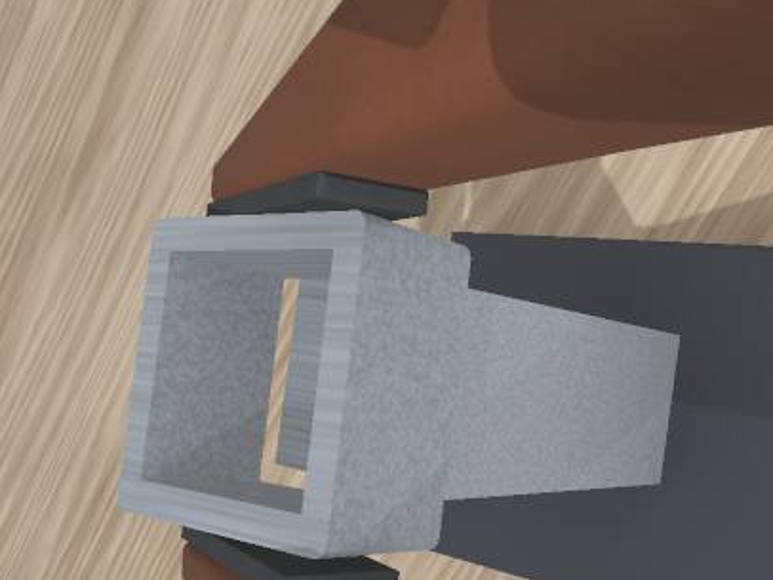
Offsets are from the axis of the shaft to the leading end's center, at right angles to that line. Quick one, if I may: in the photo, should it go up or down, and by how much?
Up, 1 mm
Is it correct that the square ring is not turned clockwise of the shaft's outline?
Yes
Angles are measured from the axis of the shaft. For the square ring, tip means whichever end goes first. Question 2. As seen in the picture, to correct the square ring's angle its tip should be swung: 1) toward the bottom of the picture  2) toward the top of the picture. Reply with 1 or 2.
2
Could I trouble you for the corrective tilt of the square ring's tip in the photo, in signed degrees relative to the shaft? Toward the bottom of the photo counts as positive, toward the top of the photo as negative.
-2°
